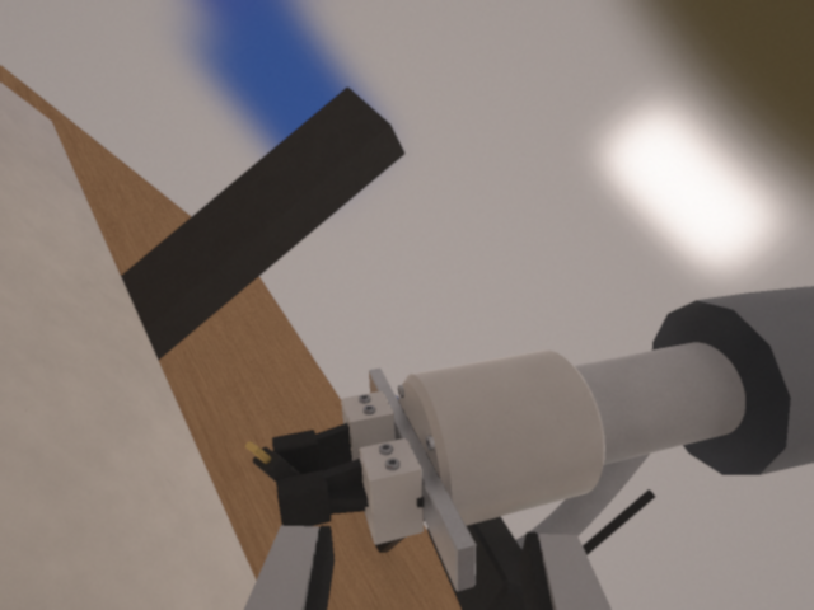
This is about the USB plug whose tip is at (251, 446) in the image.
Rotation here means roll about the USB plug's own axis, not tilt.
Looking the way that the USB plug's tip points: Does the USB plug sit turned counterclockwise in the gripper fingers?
no
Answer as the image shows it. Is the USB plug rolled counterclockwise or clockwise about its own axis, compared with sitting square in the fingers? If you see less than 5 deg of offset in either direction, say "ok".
counterclockwise
